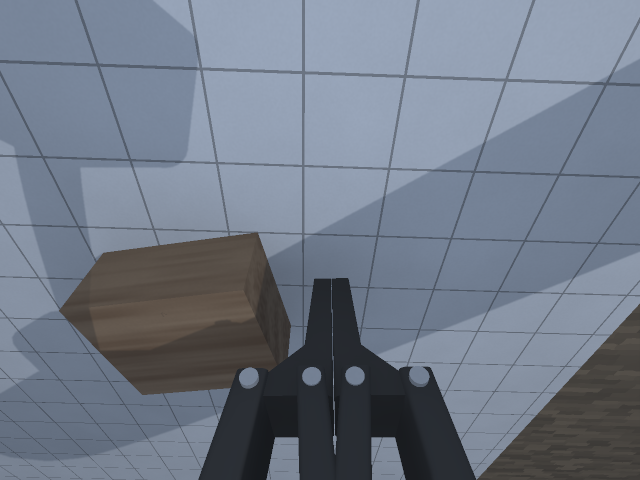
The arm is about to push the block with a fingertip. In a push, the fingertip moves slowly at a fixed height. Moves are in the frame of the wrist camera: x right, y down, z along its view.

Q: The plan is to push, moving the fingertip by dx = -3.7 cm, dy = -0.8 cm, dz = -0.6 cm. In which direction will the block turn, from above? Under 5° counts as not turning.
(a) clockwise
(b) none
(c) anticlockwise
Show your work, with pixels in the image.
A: The push goes from [331, 302] to [218, 281].
In the image, it goes mostly left.
The center of mass is at [196, 319].
The push's line passes above the center of mass.
Pushing left, above the center of mass, turns it counterclockwise.
Answer: c
